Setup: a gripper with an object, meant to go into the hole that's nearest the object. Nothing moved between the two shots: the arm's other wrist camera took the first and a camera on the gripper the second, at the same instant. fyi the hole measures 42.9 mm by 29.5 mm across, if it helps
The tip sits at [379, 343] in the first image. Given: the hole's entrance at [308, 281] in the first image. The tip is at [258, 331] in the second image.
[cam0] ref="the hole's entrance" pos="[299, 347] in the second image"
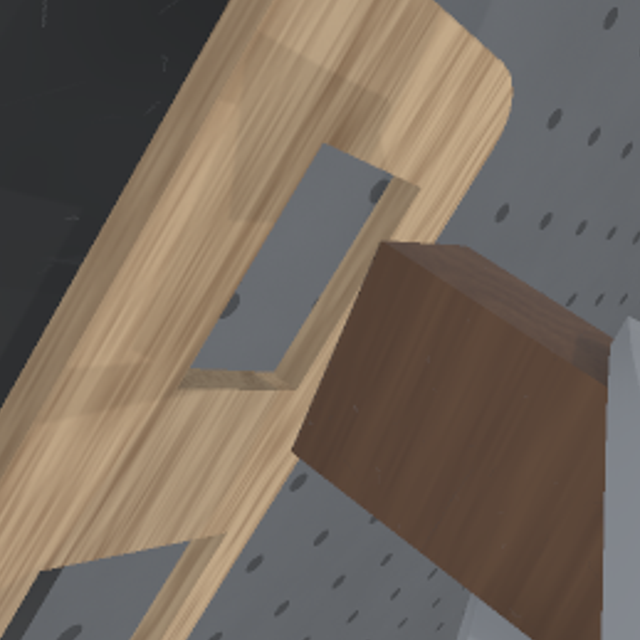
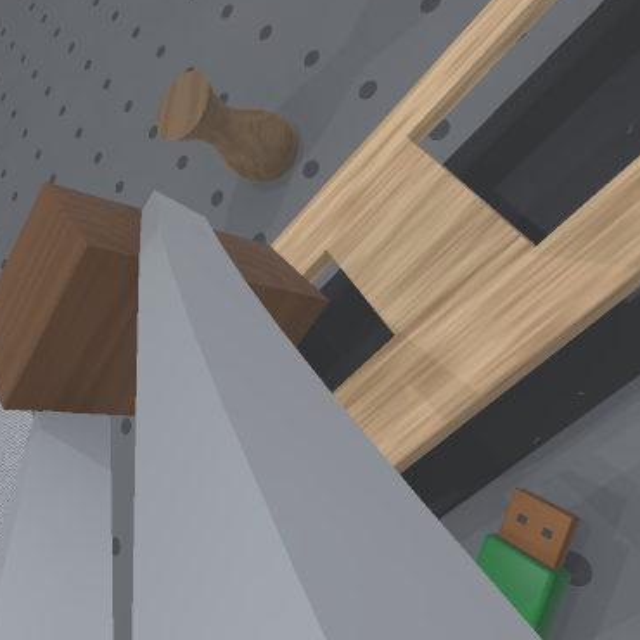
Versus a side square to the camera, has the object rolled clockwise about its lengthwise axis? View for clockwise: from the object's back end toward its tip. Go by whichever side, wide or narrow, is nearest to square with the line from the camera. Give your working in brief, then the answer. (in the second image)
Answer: Across its tip, its midline runs from [222, 386] to [297, 272]
Square to the camera, that would run from [248, 405] to [268, 260]
So it's rolled about 32° clockwise
Answer: yes
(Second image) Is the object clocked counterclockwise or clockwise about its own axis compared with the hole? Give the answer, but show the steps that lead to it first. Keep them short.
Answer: Across its tip, its midline runs from [222, 386] to [297, 272]
Matched to the hole, that would run from [217, 378] to [304, 280]
So it's rolled about 9° counterclockwise
Answer: counterclockwise
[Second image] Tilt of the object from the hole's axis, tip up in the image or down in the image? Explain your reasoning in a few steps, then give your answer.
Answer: Tip at [258, 331]
50 mm back along its center line: [85, 303]
If it were straight, that would be at [90, 286]
The difference has a component of 17.1 px down in the image
At about 5.13 px/mm, that's 17.1 / 5.13 = 3.3 mm
Its back end leans asin(3.3 / 50) = 4° that way, so its tip points up in the image
Answer: up
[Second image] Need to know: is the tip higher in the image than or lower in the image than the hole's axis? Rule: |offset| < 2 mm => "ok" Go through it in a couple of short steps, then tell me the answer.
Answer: Tip at [258, 331], hole at [299, 347]
Gap along the axis ≈ 16.4 mm
Pushed straight in, it lands at [301, 343]
Its miss has a component of 4.2 px up in the image
Scale that way ≈ 3.94 px/mm
Offset = 4.2 / 3.94 = 1.1 mm
Answer: ok
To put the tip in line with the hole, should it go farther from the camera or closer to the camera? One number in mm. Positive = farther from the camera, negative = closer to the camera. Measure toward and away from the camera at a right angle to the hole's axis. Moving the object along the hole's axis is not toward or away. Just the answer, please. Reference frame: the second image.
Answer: +0.3
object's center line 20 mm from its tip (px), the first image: [477, 411]
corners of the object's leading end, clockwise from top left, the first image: [380, 241], [461, 246], [379, 426], [292, 447]
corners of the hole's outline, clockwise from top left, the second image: [326, 249], [395, 335], [272, 447], [224, 356]
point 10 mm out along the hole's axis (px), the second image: [274, 340]
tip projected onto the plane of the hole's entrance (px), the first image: [306, 286]
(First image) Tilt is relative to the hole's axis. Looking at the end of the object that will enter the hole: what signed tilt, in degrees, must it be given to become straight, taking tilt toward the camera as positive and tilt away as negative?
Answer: 3°
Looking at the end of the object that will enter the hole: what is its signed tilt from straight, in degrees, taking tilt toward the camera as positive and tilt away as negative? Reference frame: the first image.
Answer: -3°
